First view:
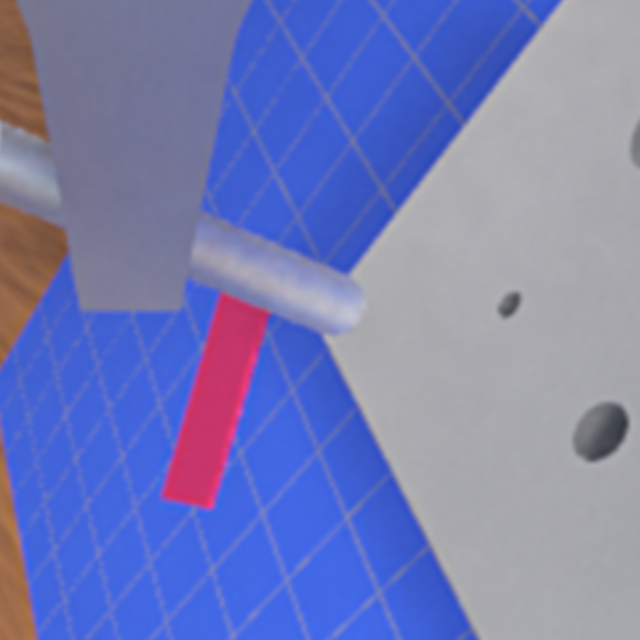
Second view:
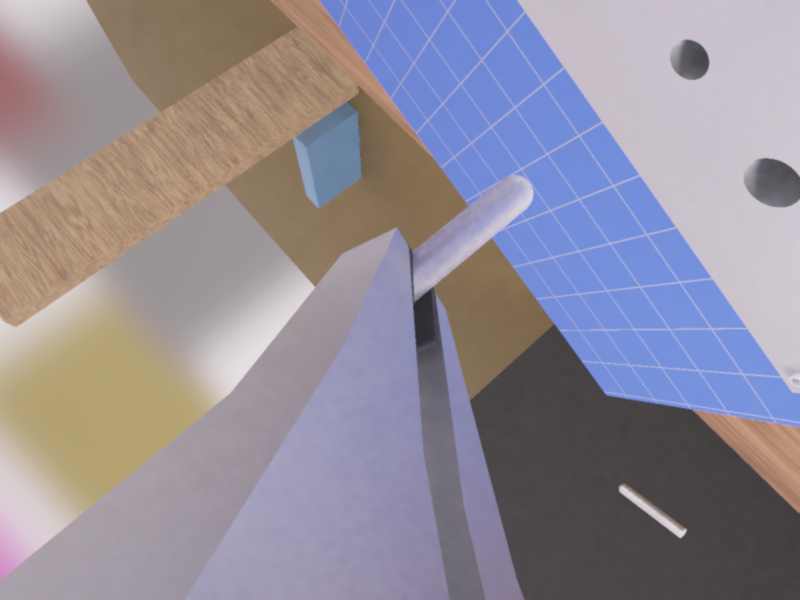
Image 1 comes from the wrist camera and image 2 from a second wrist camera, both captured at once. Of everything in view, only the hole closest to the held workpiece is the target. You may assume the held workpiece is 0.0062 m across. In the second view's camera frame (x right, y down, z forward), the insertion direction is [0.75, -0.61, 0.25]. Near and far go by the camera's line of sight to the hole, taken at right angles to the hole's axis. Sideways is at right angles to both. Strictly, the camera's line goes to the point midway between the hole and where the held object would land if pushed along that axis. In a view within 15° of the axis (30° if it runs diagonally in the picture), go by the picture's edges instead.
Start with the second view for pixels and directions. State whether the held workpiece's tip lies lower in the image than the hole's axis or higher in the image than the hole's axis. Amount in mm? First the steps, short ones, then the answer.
Tip at (527, 183), hole at (689, 60)
Gap along the axis ≈ 41.3 mm
Pushed straight in, it lands at (685, 55)
Its miss has a component of 6.0 px toward the top of the picture
Scale that way ≈ 5.5 px/mm
Offset = 6.0 / 5.5 = 1.1 mm
Final answer: higher, 1.1 mm
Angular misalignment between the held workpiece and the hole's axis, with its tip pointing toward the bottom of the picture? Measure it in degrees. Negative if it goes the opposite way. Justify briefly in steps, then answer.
Tip at (527, 183)
20 mm back along its center line: (437, 257)
If it were straight, that would be at (437, 255)
The difference has a component of 0.9 px toward the bottom of the picture
At about 6.39 px/mm, that's 0.9 / 6.39 = 0.1 mm
Its rear end leans asin(0.1 / 20) = 0° that way
Final answer: 0
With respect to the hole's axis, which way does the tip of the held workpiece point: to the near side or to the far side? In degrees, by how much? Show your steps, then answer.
Tip at (527, 183)
20 mm back along its center line: (437, 257)
If it were straight, that would be at (437, 255)
The difference has a component of 1.1 px to the far side
At about 2.17 px/mm, that's 1.1 / 2.17 = 0.5 mm
Its rear end leans asin(0.5 / 20) = 1° that way, so its tip points to the near side
Final answer: near side, 1°
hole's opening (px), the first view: (600, 431)
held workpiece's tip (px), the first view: (357, 314)
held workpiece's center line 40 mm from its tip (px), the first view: (24, 172)
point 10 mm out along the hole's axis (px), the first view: (549, 407)
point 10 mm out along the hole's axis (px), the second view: (653, 89)
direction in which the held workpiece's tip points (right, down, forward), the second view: [0.75, -0.62, 0.22]
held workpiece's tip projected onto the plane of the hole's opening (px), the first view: (595, 426)
